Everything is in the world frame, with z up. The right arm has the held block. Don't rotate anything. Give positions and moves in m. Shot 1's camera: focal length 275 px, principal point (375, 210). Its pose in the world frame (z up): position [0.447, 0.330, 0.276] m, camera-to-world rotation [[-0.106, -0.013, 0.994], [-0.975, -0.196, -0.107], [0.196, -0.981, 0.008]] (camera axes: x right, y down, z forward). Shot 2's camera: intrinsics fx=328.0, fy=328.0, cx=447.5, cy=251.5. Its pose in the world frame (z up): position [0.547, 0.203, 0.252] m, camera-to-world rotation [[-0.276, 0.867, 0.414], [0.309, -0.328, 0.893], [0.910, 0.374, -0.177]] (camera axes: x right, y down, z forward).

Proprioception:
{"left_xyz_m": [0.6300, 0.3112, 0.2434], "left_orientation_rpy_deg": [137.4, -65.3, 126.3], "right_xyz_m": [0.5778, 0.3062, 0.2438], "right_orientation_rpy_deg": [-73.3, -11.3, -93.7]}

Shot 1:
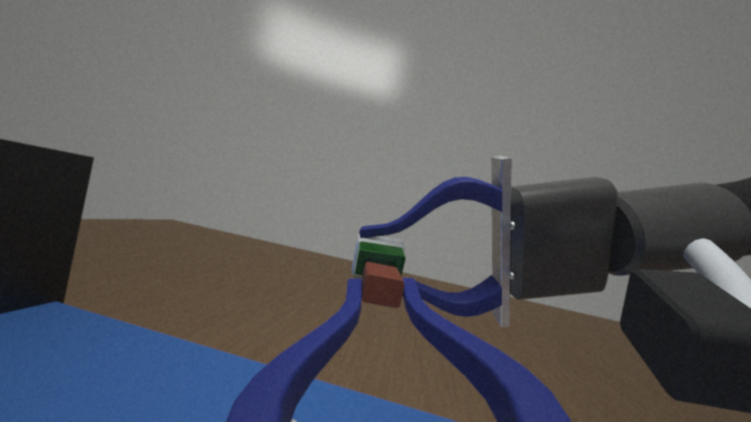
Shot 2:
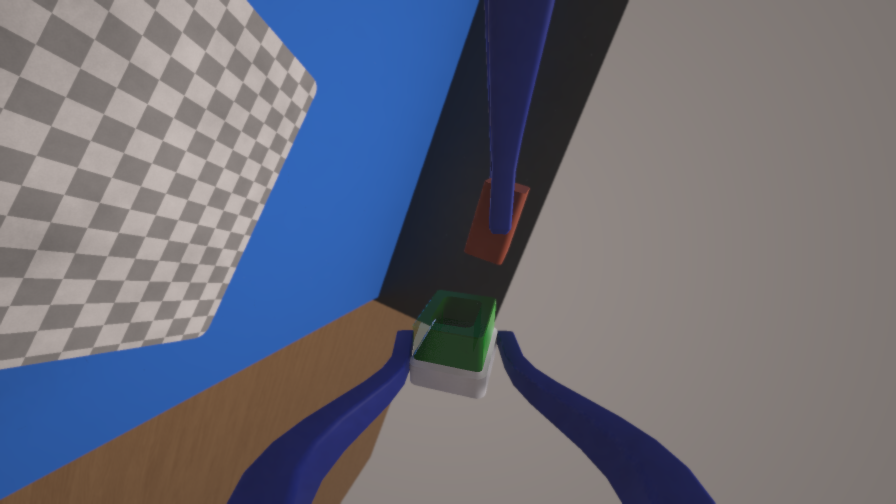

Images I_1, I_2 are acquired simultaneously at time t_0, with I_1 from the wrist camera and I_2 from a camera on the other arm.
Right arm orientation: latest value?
[-73.3, -11.3, -93.7]
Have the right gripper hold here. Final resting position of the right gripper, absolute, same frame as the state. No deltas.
[0.5778, 0.3062, 0.2438]
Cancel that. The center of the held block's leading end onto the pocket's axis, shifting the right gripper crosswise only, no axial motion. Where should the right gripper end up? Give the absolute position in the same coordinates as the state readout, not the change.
[0.5803, 0.3030, 0.2353]
